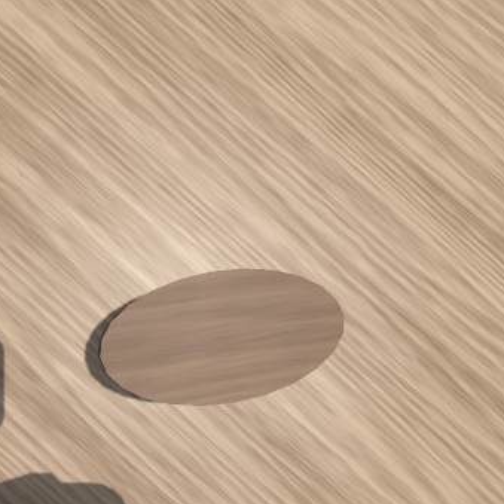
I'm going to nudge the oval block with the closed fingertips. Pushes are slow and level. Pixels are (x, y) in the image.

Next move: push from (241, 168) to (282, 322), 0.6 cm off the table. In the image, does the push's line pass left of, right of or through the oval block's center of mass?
Right of it

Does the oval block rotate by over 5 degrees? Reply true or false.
true
